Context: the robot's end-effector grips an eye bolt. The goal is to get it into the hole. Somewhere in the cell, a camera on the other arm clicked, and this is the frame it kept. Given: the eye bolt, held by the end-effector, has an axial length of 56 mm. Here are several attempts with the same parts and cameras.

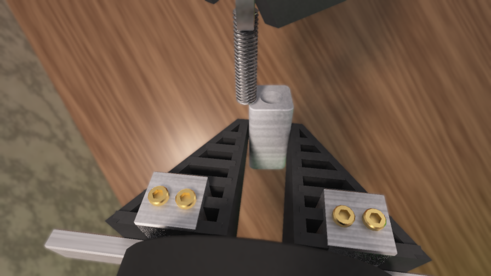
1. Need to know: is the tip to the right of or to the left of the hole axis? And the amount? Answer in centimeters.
0.98 cm left

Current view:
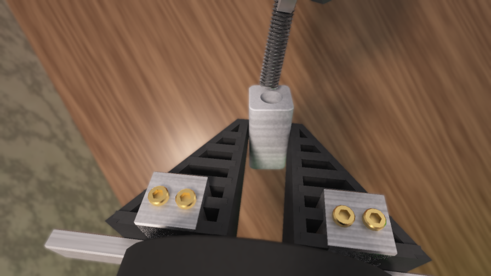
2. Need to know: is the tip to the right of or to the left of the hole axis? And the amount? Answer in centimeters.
0.15 cm left

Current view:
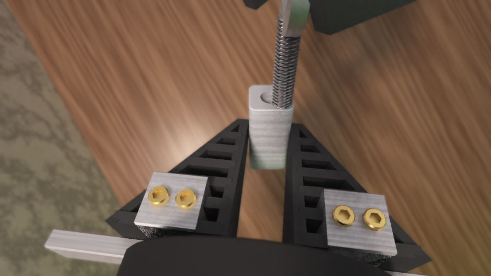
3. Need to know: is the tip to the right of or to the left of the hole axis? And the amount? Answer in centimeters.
0.41 cm right

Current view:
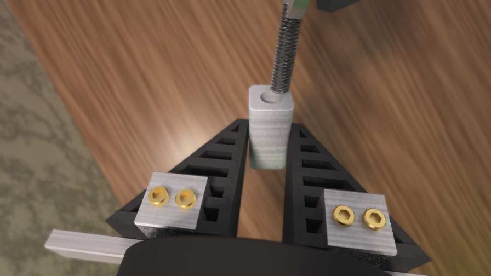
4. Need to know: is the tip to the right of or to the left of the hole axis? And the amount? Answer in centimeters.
0.29 cm right

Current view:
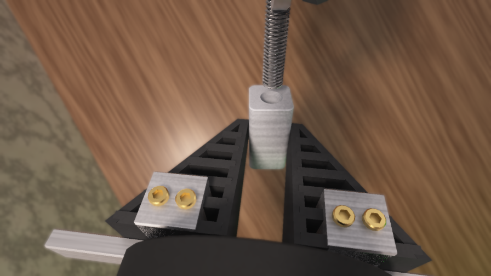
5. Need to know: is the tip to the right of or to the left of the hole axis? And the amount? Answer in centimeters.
0.00 cm

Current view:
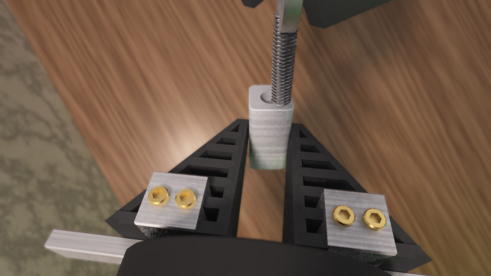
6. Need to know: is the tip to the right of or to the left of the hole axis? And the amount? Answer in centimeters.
0.37 cm right

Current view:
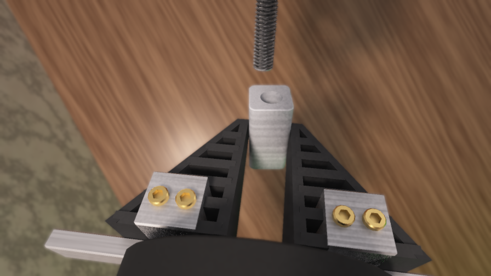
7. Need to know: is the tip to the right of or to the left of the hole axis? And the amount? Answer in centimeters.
0.40 cm left

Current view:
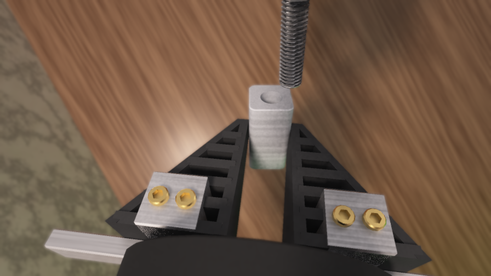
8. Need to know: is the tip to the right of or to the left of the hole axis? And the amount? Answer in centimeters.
0.63 cm right
